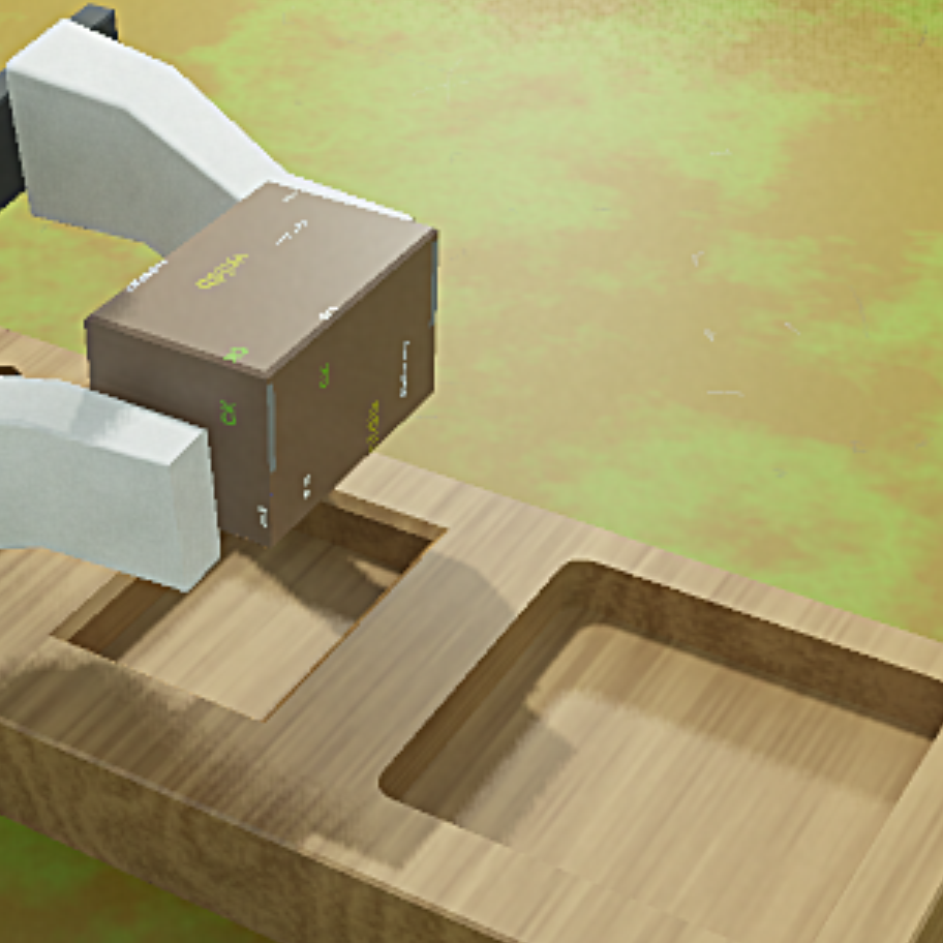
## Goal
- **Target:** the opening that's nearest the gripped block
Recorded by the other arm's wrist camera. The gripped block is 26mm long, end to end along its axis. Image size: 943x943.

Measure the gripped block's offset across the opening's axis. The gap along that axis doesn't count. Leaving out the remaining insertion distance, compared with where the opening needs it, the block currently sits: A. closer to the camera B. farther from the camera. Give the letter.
A
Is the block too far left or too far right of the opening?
right
